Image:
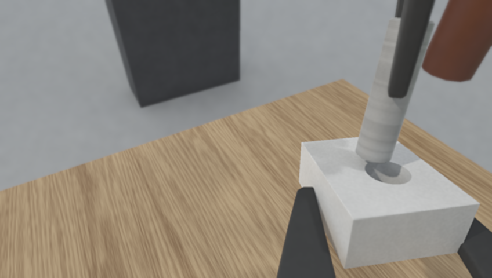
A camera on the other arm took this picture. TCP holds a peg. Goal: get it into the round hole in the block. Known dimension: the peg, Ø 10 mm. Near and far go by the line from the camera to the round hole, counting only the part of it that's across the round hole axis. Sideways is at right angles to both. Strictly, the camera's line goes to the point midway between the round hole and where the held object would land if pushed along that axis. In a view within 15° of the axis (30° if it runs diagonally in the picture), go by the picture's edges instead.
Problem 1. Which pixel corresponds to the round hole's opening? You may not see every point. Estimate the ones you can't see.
(387, 171)
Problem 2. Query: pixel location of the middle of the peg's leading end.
(372, 156)
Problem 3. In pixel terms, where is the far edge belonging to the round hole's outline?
(389, 161)
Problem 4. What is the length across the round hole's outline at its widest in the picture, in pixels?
48
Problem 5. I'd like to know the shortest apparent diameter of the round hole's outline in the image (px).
22
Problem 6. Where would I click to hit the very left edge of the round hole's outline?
(364, 166)
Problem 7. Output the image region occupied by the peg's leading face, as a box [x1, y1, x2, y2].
[356, 149, 388, 163]
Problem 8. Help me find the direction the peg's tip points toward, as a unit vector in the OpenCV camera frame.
[-0.07, 0.90, 0.42]
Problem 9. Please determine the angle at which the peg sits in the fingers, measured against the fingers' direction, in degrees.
6
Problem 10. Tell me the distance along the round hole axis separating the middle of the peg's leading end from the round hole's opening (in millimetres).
2.8
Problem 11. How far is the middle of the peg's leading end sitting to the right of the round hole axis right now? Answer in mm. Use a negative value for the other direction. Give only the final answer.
-4.7
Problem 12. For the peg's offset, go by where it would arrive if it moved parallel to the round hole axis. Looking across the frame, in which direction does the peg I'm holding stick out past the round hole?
To the left.
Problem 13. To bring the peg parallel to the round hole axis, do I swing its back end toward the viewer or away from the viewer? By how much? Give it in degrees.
4° toward
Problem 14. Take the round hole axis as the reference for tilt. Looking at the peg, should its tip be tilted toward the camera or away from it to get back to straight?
away
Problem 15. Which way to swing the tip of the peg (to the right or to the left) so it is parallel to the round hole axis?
right
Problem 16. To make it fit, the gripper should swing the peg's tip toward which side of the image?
Right
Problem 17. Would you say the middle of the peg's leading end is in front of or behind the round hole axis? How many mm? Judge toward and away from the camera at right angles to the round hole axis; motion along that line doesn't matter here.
2.3 mm behind
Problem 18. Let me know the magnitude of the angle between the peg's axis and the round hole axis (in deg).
6
